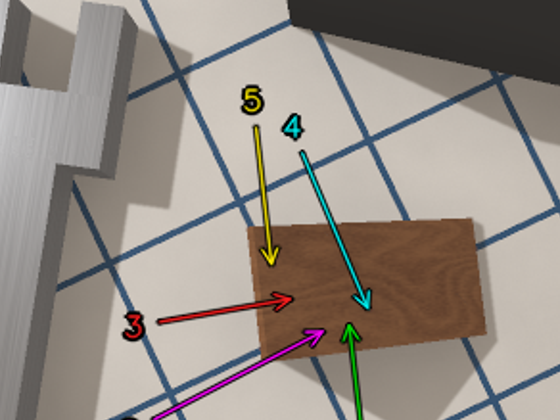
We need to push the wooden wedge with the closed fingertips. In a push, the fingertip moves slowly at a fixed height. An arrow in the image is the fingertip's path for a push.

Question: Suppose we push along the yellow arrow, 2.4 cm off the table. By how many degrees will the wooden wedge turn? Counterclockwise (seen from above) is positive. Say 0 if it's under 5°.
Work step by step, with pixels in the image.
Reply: The push goes from (256, 127) to (271, 263).
In the image, it goes mostly down.
The center of mass is at (343, 290).
The push's line passes left of the center of mass.
Pushing down, left of the center of mass, turns it counterclockwise.
Answer: 21
